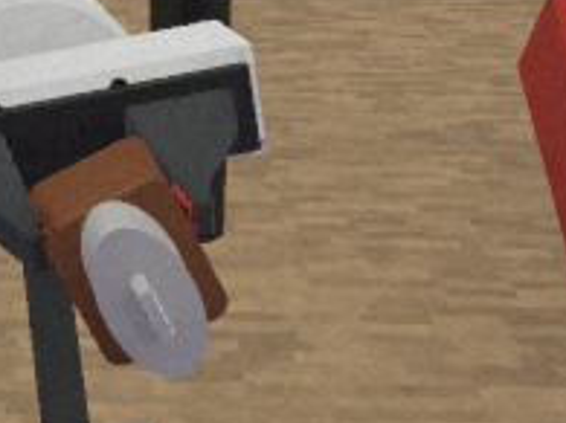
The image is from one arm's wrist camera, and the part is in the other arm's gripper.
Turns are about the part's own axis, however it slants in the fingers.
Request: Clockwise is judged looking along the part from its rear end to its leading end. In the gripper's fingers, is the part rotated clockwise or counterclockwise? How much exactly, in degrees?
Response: Clockwise, 18°
